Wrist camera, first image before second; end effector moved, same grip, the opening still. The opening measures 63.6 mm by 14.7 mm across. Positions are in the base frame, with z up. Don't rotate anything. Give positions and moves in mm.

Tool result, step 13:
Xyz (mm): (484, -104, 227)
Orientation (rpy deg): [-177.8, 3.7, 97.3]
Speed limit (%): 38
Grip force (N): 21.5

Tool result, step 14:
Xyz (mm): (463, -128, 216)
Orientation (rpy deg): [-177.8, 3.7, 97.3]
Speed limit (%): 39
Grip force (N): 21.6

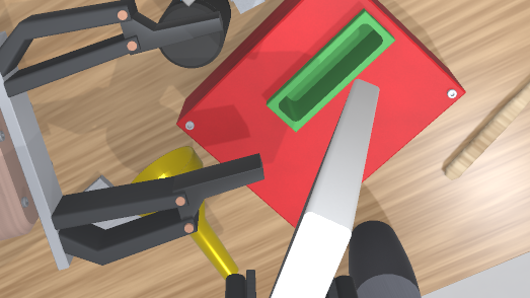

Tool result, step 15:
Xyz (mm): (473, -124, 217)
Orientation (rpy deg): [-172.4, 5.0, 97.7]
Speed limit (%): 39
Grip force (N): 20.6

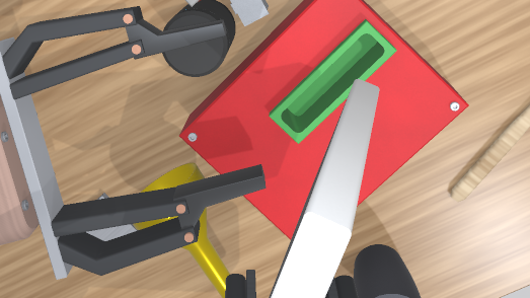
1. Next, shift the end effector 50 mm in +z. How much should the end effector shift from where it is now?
(0, 0, 50)
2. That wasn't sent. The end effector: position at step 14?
(463, -128, 216)
